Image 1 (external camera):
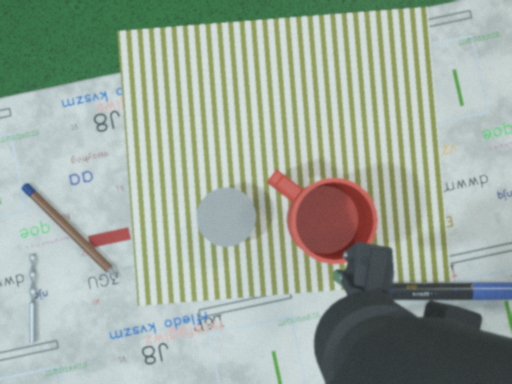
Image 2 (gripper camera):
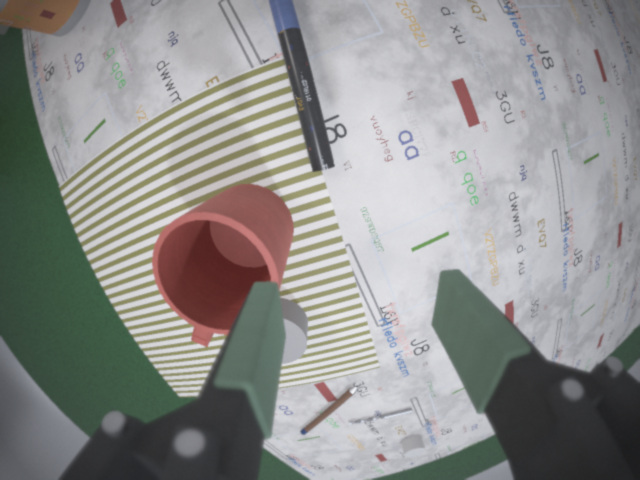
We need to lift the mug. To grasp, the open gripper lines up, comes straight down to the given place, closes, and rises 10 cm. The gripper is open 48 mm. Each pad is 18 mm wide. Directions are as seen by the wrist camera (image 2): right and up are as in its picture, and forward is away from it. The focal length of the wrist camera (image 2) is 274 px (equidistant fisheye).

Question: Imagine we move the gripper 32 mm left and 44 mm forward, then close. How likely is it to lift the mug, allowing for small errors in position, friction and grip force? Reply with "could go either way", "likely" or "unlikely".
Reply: could go either way

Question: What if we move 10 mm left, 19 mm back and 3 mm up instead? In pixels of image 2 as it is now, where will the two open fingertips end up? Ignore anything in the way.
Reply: (233, 316) and (430, 305)

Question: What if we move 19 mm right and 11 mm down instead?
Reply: (343, 343) and (480, 325)

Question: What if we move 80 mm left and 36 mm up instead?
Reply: (90, 203) and (186, 186)

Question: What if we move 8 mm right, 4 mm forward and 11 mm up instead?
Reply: (308, 273) and (452, 263)
